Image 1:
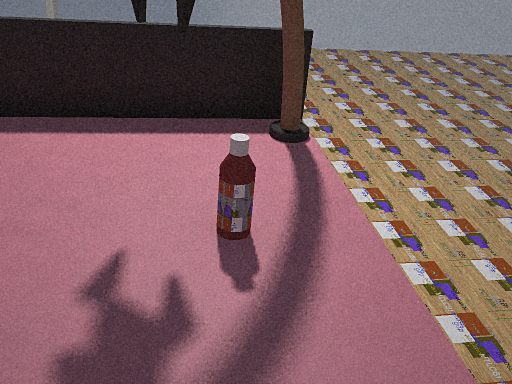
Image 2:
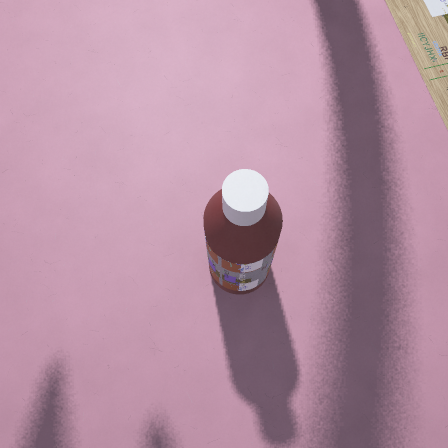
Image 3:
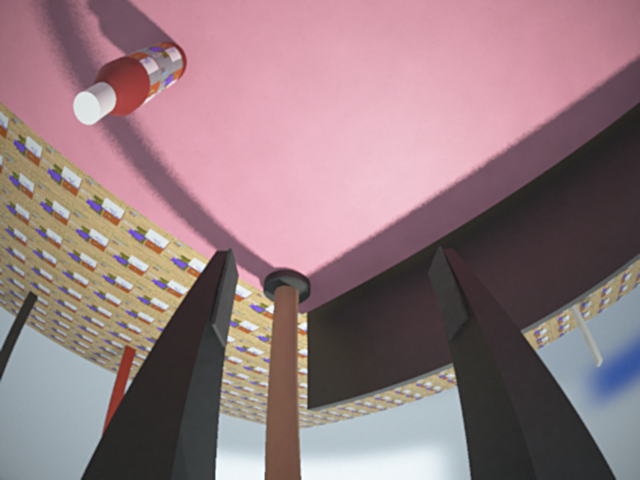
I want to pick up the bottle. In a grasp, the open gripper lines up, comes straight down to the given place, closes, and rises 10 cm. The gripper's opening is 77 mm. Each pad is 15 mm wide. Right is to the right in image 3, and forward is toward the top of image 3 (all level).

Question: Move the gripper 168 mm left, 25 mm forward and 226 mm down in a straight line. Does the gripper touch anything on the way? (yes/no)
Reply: yes
